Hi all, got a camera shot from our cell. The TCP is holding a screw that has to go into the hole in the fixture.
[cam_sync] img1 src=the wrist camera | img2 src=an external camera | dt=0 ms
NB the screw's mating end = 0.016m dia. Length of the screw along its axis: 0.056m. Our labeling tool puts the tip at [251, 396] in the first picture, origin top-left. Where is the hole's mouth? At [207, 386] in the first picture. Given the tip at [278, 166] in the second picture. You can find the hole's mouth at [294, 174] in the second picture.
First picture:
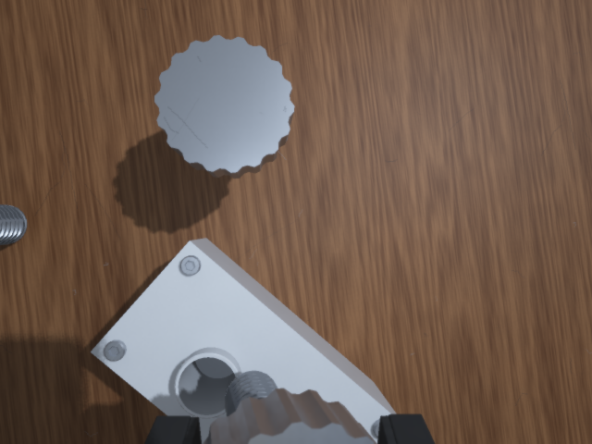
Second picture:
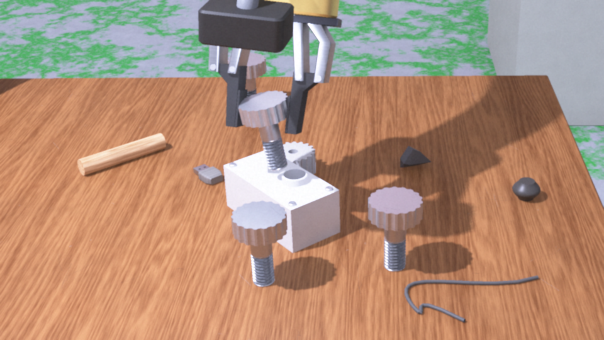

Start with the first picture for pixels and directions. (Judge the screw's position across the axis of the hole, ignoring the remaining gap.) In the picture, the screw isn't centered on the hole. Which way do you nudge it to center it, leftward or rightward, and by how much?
Leftward, 13 mm

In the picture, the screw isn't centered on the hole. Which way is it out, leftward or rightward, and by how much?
Rightward, 13 mm

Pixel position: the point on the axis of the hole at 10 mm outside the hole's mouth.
[202, 400]

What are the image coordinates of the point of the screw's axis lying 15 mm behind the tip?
[259, 420]

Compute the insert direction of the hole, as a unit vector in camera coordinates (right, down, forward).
[-0.08, 0.02, 1.00]

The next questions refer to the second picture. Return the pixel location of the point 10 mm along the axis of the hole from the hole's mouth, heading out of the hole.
[294, 162]

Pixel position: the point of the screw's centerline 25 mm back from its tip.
[271, 137]

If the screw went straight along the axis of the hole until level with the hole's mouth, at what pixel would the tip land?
[278, 172]

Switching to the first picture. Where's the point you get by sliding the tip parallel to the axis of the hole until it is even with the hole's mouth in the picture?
[251, 389]
